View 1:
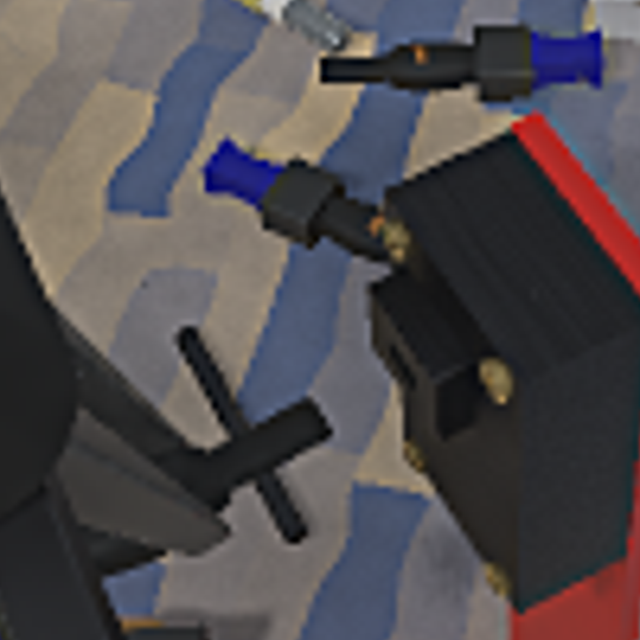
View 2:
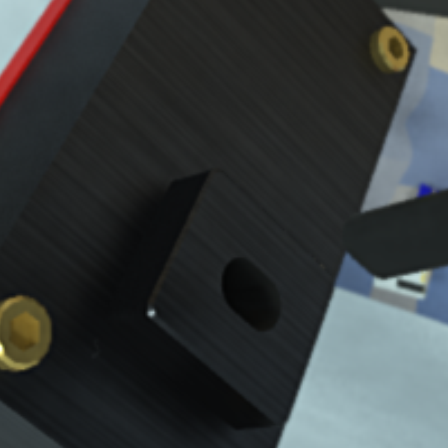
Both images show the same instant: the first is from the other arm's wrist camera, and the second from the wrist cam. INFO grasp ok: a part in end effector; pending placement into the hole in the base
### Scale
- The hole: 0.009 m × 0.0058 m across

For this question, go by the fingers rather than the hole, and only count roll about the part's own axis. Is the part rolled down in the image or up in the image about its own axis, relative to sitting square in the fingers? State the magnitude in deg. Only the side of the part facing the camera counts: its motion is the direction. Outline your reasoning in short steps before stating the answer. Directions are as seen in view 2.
Across its tip, its midline runs from (361, 267) to (374, 227)
Square in the fingers, that would run from (361, 267) to (374, 228)
So it's rolled about 2° down in the image
=> down, 2°

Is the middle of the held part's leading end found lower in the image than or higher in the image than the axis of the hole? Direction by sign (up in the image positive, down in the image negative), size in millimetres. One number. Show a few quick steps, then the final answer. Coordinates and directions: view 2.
Tip at (367, 247), hole at (251, 294)
Gap along the axis ≈ 14.4 mm
Pushed straight in, it lands at (266, 268)
Its miss has a component of 22.5 px up in the image
Scale that way ≈ 9.74 px/mm
Offset = 22.5 / 9.74 = 2.3 mm
=> +2.3

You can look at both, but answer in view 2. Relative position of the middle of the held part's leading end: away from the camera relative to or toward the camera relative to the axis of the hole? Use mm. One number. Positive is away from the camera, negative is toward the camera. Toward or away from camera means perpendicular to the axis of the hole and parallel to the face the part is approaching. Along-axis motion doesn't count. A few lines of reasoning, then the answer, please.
View 2: tip at (367, 247), hole at (251, 294)
View 1: tip at (320, 416), hole at (402, 365)
Let g be the gap along the axis, d the offset away from view 2's camera, and s the offset downward in view 2
s ≈ -2.3 mm
In view 2 it looks 12.0 mm out along the axis: 0.7 g + 0.72 d + 0.01 s = 12.0
In view 1 it looks 14.8 mm out along the axis: 0.97 g + 0.22 d - 0.07 s = 14.8
Solving: g = 14.5 mm, d = 2.6 mm
=> +2.6
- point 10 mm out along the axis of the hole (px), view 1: (345, 393)
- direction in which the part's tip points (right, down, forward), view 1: [0.84, -0.48, 0.24]
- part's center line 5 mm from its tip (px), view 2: (405, 238)
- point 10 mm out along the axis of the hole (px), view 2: (321, 281)
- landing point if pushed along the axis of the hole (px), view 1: (401, 375)
